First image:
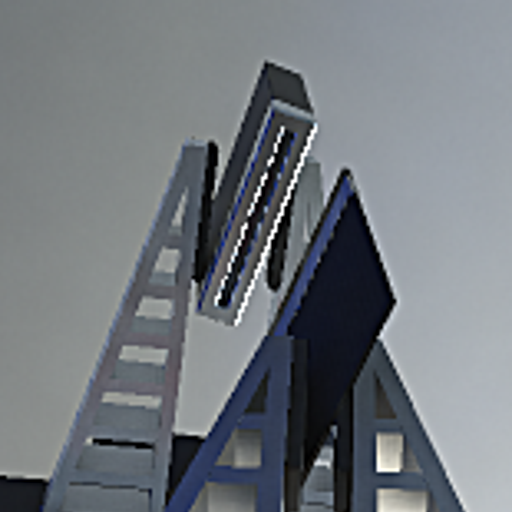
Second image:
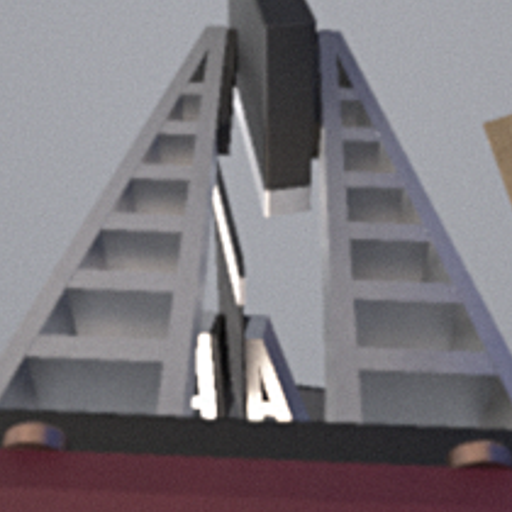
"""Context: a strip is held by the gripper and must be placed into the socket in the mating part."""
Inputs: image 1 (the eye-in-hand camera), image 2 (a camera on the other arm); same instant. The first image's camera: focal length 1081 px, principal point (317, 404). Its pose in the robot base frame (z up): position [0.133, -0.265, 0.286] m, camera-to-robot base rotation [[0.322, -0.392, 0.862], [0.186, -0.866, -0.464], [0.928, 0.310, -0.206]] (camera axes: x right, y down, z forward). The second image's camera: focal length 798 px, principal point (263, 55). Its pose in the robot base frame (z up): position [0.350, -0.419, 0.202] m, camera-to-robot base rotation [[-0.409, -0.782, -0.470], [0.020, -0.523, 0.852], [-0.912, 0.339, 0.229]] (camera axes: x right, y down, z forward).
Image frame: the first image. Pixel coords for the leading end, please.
(304, 259)
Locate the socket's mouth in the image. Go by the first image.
(254, 223)
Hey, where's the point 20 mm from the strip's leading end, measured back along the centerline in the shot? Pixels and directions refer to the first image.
(316, 319)
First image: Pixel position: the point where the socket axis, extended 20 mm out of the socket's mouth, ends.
(258, 274)
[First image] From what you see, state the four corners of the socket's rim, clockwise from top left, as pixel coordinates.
(283, 129), (295, 134), (226, 309), (215, 305)
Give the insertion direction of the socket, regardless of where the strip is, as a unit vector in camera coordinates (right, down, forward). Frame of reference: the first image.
[-0.08, -0.48, 0.87]
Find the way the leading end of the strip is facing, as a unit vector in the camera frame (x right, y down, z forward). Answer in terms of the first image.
[-0.08, -0.48, 0.87]
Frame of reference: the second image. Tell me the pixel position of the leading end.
(225, 198)
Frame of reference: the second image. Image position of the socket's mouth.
(266, 143)
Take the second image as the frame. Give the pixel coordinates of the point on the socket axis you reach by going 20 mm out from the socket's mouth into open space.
(266, 235)
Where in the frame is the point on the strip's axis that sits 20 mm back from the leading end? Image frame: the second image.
(228, 282)
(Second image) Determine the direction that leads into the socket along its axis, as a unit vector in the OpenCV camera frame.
[0.00, -0.85, -0.52]
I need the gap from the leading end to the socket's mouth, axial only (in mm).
11.6
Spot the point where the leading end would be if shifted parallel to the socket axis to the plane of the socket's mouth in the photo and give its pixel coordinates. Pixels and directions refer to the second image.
(223, 143)
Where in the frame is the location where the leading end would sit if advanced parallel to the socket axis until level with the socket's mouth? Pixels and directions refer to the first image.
(299, 231)
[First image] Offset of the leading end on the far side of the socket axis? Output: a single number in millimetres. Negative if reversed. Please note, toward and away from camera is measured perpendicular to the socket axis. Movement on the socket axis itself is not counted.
2.3
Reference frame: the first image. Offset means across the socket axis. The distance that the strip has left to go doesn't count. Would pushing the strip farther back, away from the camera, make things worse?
Yes
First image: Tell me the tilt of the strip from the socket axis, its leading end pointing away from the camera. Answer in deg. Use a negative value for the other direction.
0
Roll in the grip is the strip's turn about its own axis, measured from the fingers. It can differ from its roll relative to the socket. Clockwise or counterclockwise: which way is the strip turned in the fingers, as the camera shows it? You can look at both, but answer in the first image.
clockwise
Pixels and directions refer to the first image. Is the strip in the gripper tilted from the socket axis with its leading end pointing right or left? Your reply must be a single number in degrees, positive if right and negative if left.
0
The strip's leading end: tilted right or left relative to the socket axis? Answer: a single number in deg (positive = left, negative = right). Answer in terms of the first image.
0
